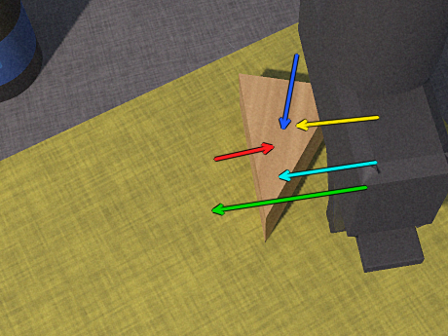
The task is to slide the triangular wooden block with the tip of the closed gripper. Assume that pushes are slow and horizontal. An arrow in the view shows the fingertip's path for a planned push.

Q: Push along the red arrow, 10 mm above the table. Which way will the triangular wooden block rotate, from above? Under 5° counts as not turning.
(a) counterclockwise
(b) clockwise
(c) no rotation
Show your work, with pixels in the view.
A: The push goes from (215, 159) to (271, 146).
In the view, it goes mostly right.
The center of mass is at (280, 138). Projected to the push's height, it's at (280, 144).
The push's line passes through the center of mass.
Pushing right, through the center of mass, slides it with almost no turn.
Answer: c
